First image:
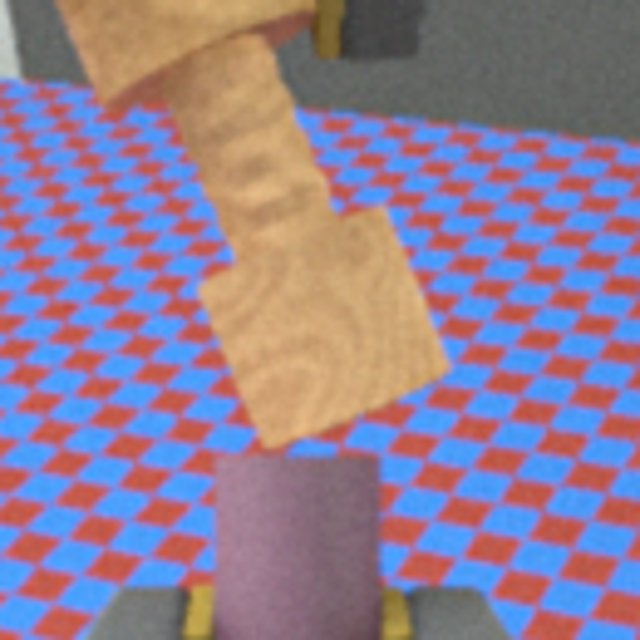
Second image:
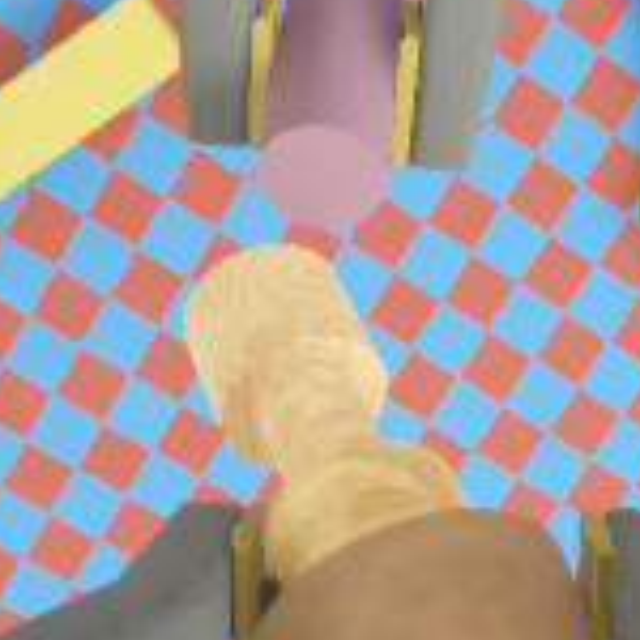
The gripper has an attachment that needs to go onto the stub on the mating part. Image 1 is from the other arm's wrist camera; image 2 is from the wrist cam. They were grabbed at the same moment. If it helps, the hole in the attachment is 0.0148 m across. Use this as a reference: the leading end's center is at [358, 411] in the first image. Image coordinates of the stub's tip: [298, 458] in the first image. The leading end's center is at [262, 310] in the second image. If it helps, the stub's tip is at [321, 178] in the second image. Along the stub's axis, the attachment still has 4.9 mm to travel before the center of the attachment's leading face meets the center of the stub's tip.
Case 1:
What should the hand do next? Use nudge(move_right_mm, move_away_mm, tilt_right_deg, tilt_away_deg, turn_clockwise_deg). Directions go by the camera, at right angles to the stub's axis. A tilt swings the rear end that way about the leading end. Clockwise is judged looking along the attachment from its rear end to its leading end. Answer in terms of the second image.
nudge(4.3, -16.3, -23, 8, 0)

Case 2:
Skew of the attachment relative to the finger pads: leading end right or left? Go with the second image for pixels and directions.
Left

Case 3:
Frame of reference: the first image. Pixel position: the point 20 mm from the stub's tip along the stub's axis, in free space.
[298, 216]

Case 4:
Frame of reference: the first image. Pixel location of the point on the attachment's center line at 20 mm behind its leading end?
[272, 207]

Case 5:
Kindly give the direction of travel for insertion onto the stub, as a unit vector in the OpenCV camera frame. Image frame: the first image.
[0.00, 1.00, 0.06]

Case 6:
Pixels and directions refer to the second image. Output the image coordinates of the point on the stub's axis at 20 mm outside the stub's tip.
[302, 312]

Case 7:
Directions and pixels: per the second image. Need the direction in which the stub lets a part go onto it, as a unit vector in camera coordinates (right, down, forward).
[0.05, -0.82, 0.57]

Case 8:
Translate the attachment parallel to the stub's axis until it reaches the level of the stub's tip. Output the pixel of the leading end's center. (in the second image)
[266, 280]

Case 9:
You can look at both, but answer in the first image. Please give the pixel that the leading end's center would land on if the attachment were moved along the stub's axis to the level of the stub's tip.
[358, 464]

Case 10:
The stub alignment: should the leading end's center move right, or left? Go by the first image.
Left

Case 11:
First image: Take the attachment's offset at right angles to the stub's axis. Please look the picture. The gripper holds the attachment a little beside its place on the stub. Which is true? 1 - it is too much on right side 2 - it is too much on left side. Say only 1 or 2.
1
